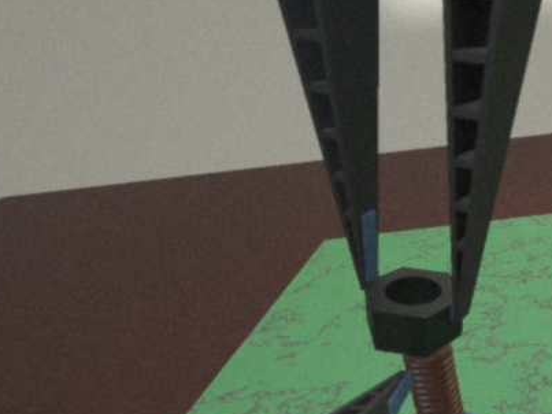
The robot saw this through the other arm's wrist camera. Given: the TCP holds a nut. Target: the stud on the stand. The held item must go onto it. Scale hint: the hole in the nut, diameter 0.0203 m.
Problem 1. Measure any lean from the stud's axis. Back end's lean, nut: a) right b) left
a

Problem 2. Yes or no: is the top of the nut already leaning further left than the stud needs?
no

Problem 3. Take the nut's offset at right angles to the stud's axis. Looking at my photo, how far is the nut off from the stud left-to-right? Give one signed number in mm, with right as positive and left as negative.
-3 mm

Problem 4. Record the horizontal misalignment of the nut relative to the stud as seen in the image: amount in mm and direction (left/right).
3 mm left

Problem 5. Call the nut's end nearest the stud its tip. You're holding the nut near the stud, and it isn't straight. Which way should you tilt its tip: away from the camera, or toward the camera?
toward

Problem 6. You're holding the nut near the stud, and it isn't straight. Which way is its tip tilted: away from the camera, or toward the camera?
away
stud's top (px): [426, 346]
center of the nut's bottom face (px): [414, 328]
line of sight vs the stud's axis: 58°
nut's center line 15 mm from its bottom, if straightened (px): [406, 293]
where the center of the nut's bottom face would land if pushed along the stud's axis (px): [418, 349]
